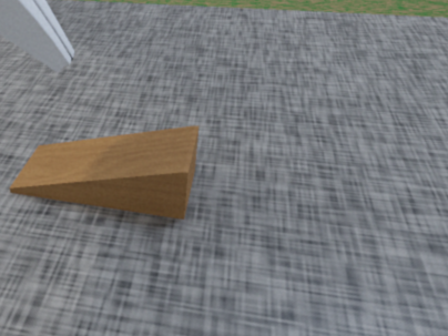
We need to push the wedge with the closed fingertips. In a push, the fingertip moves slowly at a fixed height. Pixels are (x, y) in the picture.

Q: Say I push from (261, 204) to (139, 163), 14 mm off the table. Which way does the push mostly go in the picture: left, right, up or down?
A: left

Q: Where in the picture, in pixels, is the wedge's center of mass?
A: (126, 169)

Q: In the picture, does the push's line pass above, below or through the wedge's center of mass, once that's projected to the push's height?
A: Through it

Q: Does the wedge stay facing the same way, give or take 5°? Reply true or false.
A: true
